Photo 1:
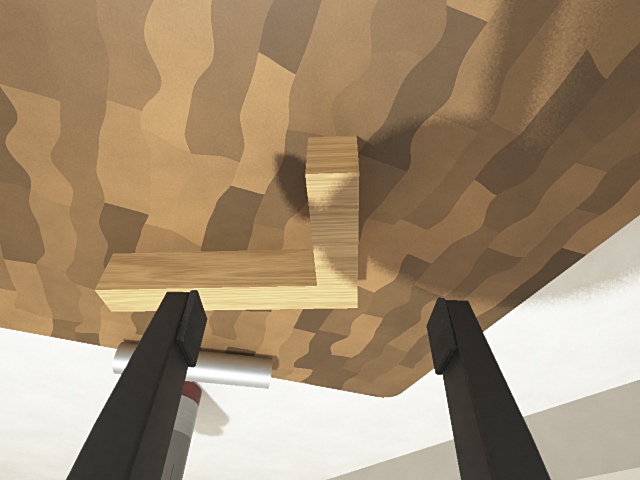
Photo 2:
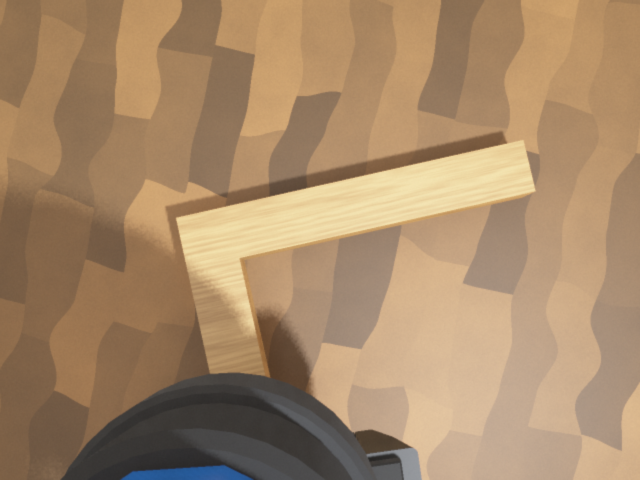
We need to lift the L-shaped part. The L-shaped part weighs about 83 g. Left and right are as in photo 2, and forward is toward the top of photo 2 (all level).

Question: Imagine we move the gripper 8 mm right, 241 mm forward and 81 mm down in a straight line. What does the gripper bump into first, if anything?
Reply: The solid steel rod
